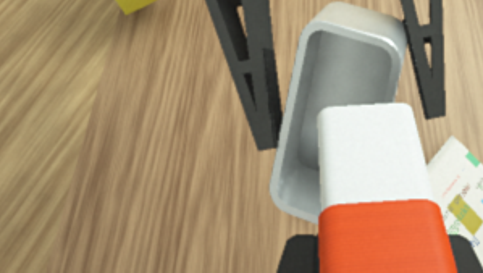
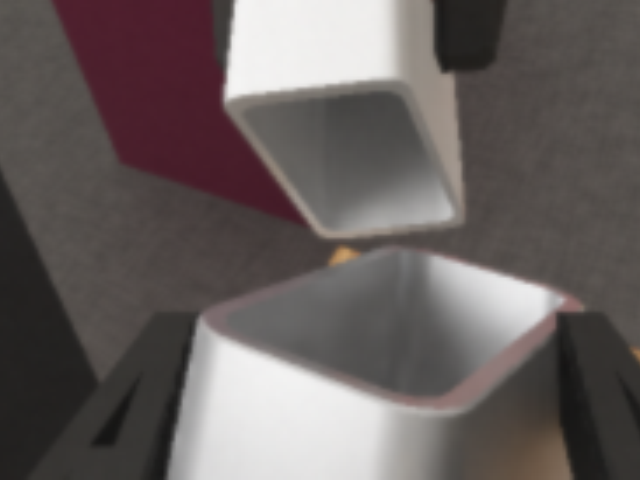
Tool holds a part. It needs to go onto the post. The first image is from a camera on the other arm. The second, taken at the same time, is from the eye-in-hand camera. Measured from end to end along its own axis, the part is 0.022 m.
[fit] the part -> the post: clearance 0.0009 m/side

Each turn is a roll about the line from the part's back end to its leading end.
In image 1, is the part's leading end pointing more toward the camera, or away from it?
toward
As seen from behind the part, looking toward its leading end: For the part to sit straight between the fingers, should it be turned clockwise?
yes
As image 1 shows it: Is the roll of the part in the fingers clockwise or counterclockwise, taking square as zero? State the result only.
clockwise
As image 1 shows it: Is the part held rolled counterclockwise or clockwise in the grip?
clockwise
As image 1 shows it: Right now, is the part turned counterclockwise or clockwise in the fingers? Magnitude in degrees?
clockwise, 25°
